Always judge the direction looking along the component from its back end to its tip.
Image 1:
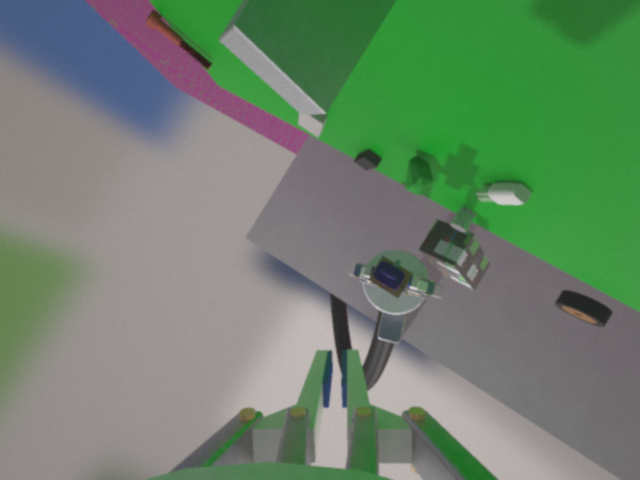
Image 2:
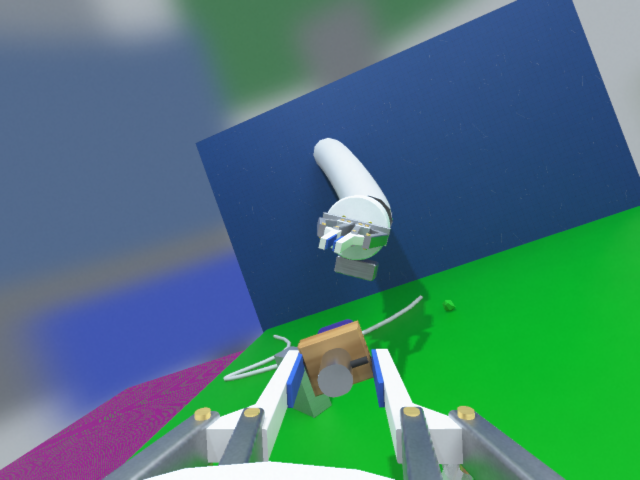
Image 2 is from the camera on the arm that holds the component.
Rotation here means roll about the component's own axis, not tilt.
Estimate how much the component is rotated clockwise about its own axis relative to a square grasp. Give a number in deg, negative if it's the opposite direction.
-17.6
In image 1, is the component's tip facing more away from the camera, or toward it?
Toward
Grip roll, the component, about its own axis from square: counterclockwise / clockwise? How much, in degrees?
17.6° counterclockwise
